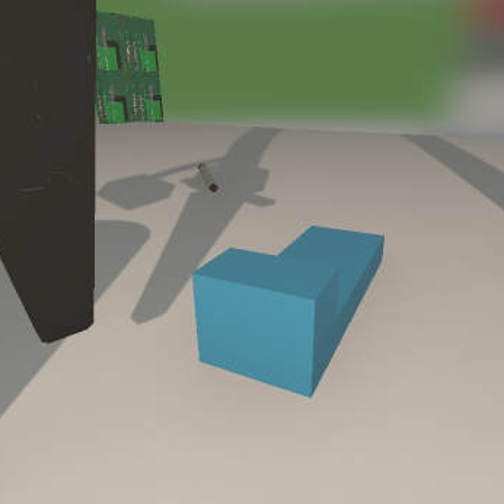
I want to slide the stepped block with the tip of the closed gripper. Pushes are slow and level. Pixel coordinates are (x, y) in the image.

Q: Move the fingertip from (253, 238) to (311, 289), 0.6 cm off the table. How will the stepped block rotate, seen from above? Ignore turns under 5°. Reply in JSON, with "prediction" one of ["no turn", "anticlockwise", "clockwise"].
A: {"prediction": "clockwise"}
